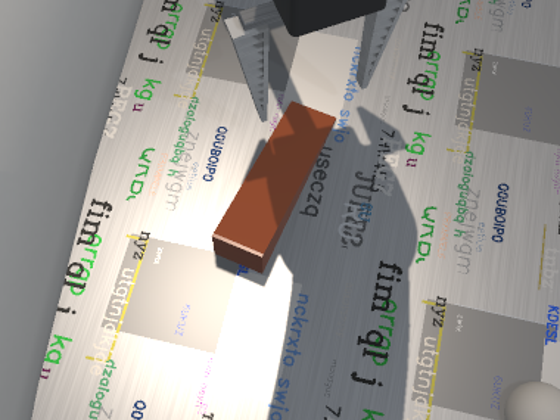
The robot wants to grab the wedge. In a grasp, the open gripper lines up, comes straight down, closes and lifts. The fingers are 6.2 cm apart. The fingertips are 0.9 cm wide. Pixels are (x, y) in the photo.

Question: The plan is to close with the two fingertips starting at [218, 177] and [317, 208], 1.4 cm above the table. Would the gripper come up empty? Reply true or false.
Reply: false
